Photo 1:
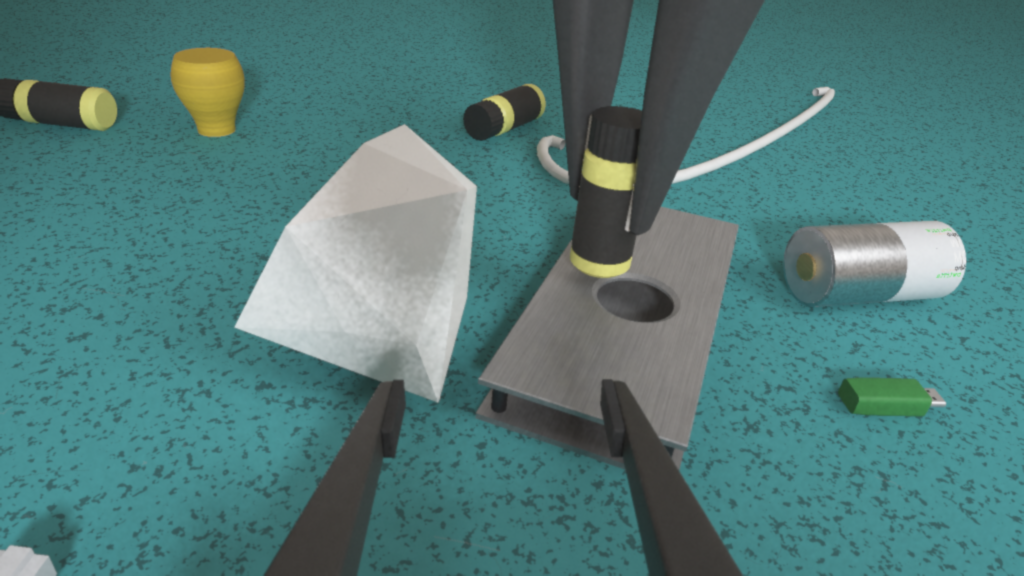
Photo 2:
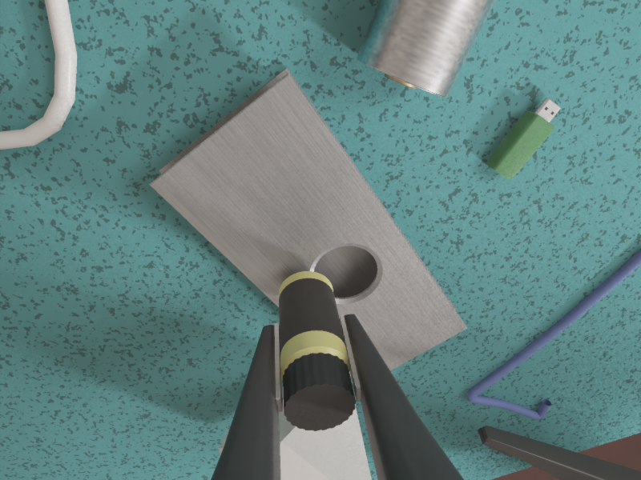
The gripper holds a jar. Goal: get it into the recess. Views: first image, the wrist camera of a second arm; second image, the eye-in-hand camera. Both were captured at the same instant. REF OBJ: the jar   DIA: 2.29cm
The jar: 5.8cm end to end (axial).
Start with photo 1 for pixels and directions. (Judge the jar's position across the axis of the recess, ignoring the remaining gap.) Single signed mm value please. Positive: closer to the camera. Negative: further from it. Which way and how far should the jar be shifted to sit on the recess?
10.0
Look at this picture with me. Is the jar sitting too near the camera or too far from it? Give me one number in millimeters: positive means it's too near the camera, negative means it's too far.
-10.0 mm
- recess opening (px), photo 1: (635, 296)
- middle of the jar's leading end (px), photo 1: (599, 264)
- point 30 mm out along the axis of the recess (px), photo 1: (651, 224)
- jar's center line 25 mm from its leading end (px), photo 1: (609, 205)
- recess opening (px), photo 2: (346, 275)
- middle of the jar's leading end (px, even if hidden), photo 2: (305, 290)
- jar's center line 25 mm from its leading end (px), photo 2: (310, 331)
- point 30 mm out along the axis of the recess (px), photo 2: (359, 322)
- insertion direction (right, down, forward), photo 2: [-0.11, -0.50, 0.86]
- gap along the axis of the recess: 4.6 mm
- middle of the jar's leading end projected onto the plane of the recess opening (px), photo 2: (304, 284)
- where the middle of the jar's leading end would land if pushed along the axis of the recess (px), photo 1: (597, 274)
